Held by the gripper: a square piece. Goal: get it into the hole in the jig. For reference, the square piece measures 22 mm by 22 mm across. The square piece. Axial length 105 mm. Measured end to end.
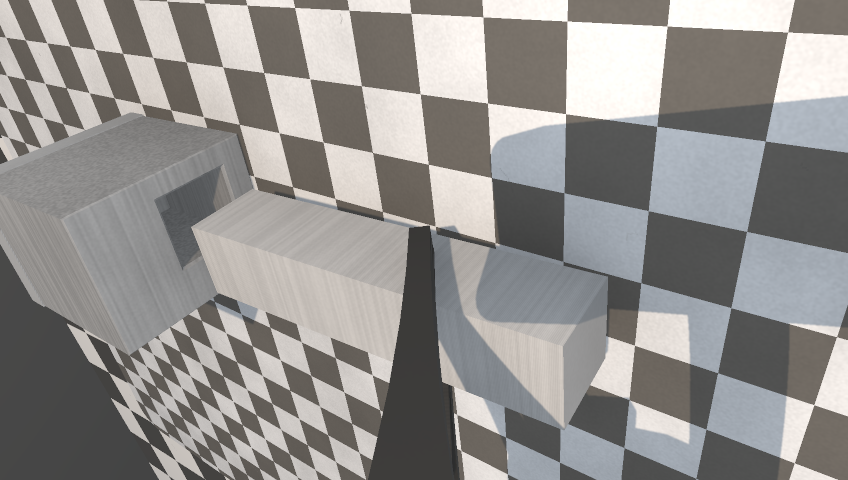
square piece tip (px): (235, 240)
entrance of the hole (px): (203, 217)
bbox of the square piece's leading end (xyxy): [191, 188, 272, 292]
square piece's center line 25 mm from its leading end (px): (297, 260)
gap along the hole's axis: 15.0 mm
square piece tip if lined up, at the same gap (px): (235, 227)
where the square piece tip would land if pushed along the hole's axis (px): (203, 229)
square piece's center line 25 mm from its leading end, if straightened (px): (295, 260)
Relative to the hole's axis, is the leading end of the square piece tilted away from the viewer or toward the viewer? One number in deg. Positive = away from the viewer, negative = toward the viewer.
-1
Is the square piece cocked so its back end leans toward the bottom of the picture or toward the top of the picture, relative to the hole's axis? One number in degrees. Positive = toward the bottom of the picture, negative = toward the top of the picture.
-1
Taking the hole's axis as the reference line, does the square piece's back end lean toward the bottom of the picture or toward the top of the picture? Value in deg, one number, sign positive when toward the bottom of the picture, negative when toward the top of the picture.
-1
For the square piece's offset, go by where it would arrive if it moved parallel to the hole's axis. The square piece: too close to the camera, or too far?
Too far
